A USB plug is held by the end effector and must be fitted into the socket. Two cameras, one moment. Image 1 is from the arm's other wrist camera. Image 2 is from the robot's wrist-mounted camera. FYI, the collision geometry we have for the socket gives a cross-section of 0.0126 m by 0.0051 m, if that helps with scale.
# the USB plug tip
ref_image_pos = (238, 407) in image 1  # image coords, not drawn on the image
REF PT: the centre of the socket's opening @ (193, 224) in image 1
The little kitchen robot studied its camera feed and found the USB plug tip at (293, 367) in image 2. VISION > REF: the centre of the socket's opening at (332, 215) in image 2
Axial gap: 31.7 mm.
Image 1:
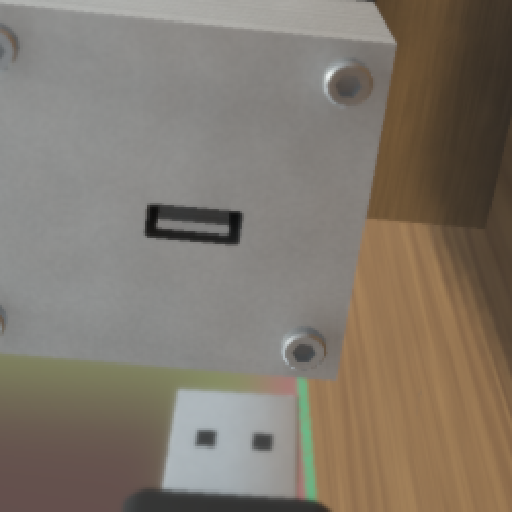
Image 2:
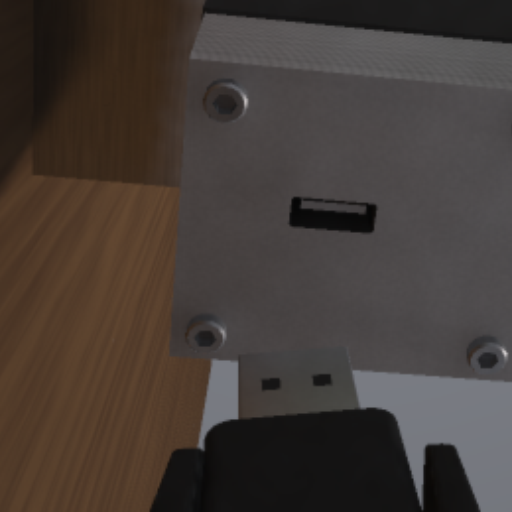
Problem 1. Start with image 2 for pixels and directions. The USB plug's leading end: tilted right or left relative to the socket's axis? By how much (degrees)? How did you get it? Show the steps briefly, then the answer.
Leading end at (293, 367)
10 mm back along its center line: (300, 430)
If it were straight, that would be at (290, 443)
The difference has a component of 9.5 px right
At about 10.15 px/mm, that's 9.5 / 10.15 = 0.9 mm
Its tail end leans asin(0.9 / 10) = 5° that way, so its leading end points left
Final answer: Left, 5°
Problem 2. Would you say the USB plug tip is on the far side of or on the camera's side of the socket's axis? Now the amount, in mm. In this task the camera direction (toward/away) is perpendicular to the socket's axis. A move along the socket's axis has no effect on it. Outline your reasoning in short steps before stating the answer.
Image 2: leading end at (293, 367), socket at (332, 215)
Image 1: leading end at (238, 407), socket at (193, 224)
Let g be the gap along the axis, d the offset away from image 2's camera, and s the offset to the right in image 2
s ≈ -5.1 mm
In image 2 it looks 15.9 mm out along the axis: 0.56 g + 0.83 d + 0.03 s = 15.9
In image 1 it looks 17.6 mm out along the axis: 0.51 g - 0.86 d + 0.04 s = 17.6
Solving: g = 31.6 mm, d = -2.0 mm
Final answer: Camera's side, 2.0 mm
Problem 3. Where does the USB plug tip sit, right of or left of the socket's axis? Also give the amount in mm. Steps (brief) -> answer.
Leading end at (293, 367), socket at (332, 215)
Gap along the axis ≈ 31.7 mm
Pushed straight in, it lands at (298, 204)
Its miss has a component of 34.7 px left
Scale that way ≈ 6.83 px/mm
Offset = 34.7 / 6.83 = 5.1 mm
Final answer: Left, 5.1 mm
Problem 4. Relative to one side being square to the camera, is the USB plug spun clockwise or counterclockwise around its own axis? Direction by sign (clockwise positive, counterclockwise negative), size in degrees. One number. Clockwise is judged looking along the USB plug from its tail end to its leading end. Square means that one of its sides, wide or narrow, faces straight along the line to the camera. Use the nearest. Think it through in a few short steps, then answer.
Across its leading end, its midline runs from (238, 371) to (347, 363)
Square to the camera, that would run from (238, 376) to (346, 359)
So it's rolled about 5° clockwise
Final answer: 5
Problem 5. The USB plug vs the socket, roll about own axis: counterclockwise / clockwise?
Counterclockwise
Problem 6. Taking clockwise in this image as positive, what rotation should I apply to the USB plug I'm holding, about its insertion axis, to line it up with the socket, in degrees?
+6°
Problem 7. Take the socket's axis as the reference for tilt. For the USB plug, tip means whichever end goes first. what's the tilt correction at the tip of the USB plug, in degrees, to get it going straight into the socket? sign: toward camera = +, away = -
+8°
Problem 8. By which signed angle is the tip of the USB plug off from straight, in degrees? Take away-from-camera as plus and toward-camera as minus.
+8°
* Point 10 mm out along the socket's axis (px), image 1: (192, 267)
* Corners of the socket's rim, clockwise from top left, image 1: (147, 202), (243, 211), (238, 245), (144, 237)
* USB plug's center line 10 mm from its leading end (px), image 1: (230, 498)
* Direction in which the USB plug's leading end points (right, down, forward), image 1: [0.07, -0.45, 0.89]
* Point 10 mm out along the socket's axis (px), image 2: (334, 258)
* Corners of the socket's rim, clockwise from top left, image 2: (291, 196), (377, 204), (373, 233), (288, 226)
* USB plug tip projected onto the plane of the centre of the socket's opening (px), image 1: (232, 236)
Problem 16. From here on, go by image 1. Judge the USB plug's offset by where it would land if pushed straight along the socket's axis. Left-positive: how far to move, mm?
5.1 mm
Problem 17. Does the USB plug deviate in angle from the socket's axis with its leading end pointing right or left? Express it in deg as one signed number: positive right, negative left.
5
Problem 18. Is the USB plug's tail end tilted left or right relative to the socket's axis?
Left
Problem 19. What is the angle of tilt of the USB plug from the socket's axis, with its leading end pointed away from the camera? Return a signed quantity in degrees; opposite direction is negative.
-8
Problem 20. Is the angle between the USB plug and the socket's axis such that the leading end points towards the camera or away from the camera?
Towards
